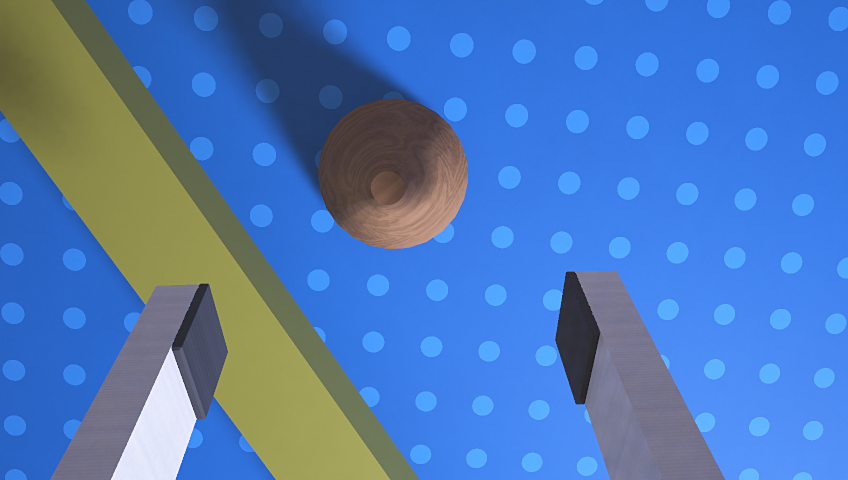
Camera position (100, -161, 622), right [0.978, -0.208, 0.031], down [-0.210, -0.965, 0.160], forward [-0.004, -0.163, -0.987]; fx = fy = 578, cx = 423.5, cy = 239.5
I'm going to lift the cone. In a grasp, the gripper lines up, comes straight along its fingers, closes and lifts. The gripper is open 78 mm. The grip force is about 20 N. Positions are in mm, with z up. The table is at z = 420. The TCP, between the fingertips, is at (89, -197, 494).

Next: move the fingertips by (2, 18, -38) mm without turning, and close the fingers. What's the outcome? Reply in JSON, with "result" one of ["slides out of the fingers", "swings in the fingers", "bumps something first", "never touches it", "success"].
{"result": "success"}
